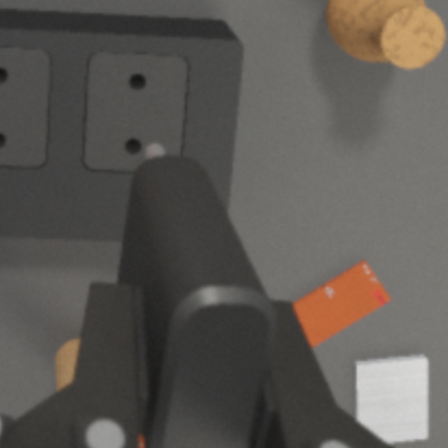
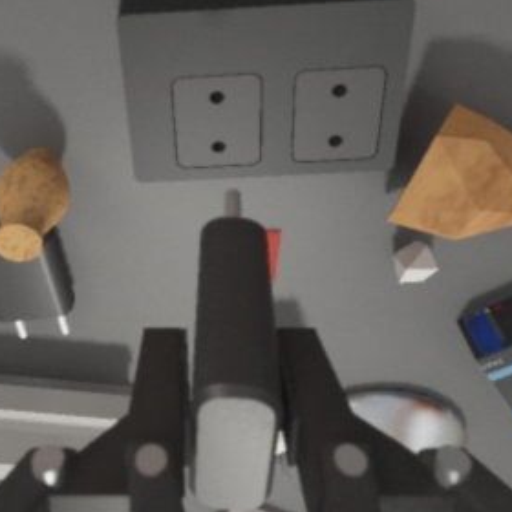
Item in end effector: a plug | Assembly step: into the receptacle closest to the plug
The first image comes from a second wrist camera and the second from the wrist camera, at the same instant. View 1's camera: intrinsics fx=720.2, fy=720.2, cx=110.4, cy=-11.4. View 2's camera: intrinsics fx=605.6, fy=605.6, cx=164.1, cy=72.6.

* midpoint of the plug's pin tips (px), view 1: (147, 192)
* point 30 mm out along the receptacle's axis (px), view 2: (225, 182)
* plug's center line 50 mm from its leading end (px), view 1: (200, 360)
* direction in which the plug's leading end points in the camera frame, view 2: [0.09, -0.46, 0.88]

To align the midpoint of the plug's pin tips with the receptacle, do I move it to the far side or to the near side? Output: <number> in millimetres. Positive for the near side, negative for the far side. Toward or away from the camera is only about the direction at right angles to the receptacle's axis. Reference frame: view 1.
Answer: -0.1
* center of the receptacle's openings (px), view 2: (217, 122)
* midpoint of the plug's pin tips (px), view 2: (230, 224)
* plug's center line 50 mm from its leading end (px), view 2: (232, 412)
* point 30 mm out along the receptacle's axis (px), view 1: (142, 160)

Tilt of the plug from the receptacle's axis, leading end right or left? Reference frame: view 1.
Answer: left
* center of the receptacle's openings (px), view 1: (135, 114)
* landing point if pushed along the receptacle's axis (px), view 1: (135, 114)

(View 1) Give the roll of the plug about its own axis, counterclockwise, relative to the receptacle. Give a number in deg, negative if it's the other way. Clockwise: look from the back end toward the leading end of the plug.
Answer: -4

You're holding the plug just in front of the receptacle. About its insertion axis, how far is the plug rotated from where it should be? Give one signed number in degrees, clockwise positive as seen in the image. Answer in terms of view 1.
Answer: +4°
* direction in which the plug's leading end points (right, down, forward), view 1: [-0.11, -0.23, 0.97]

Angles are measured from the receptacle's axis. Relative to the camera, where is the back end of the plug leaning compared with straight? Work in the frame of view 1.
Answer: Away from the camera

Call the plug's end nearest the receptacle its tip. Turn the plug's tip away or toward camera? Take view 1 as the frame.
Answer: away
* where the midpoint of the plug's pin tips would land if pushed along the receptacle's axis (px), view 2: (217, 123)
